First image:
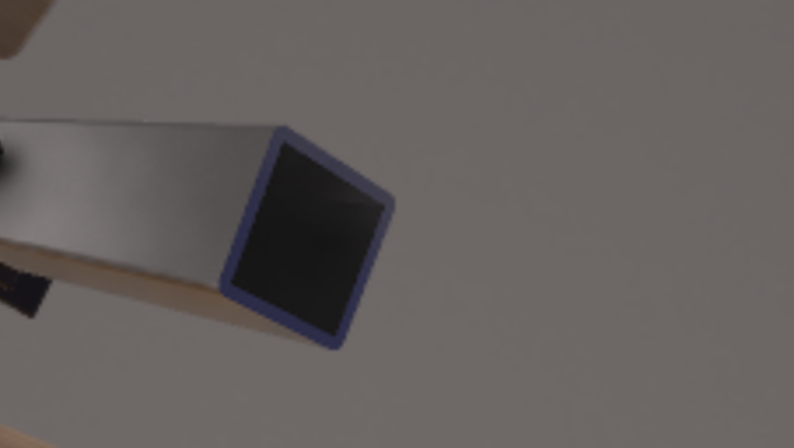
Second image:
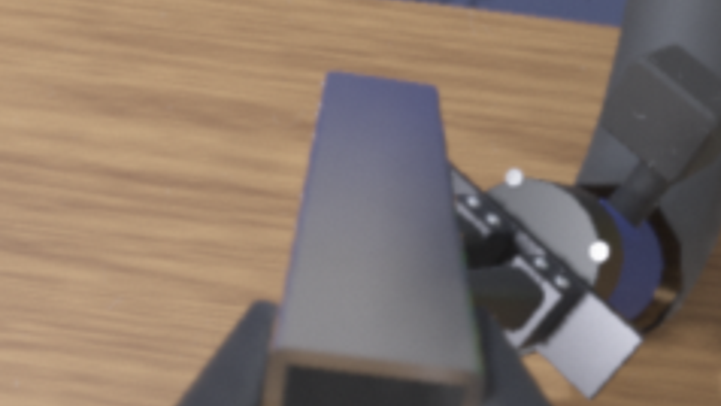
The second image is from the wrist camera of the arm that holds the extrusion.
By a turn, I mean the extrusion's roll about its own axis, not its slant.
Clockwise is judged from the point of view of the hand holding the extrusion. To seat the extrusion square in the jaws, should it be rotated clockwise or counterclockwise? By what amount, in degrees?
Counterclockwise, 6°

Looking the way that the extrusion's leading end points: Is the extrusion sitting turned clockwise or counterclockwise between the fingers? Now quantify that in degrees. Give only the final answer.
Clockwise, 6°

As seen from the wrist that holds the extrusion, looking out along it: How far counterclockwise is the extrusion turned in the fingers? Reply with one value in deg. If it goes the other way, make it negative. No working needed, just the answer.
-6

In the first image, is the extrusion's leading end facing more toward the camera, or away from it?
Toward

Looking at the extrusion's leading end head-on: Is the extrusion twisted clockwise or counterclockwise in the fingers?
Counterclockwise
